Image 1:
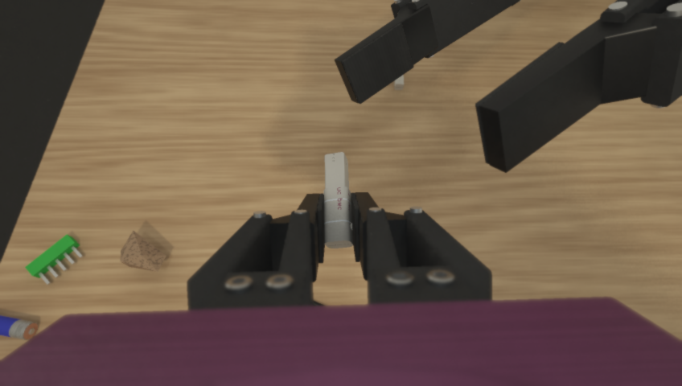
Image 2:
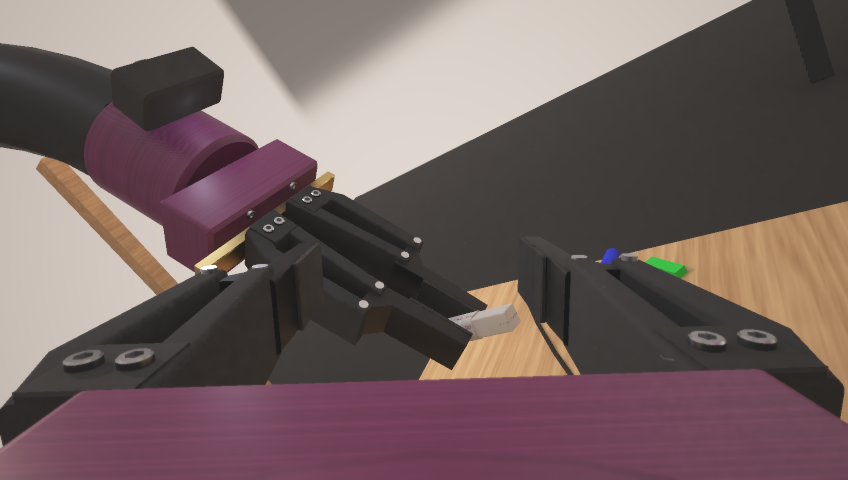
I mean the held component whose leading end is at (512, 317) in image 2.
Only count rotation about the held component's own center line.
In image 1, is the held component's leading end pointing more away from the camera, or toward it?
away

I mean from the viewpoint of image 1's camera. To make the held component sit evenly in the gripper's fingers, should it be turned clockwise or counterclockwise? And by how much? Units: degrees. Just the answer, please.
clockwise, 13.9°
